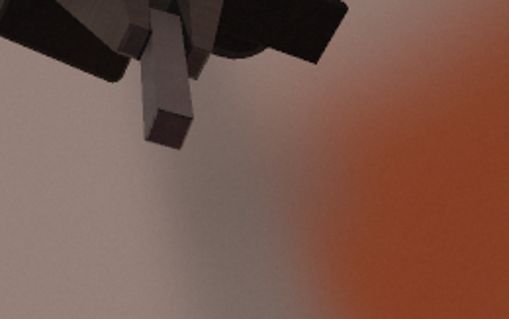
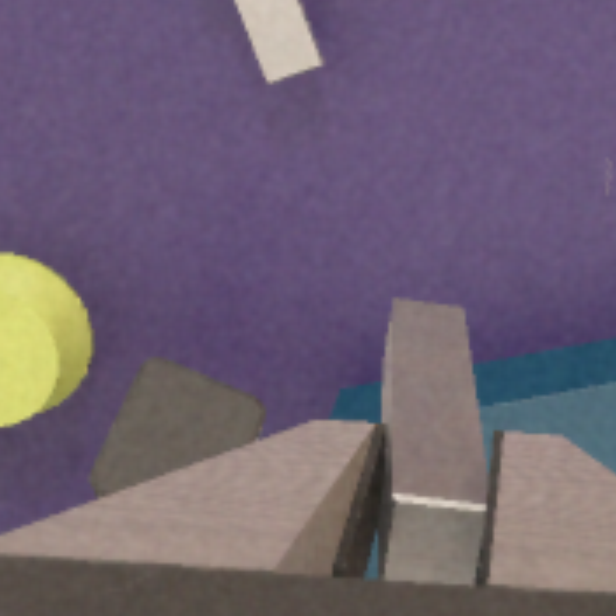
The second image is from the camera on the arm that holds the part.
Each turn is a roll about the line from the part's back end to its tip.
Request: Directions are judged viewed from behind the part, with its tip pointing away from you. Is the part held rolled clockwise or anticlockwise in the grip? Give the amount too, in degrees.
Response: 6° clockwise

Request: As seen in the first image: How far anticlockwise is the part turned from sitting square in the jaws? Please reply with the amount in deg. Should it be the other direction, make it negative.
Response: 6
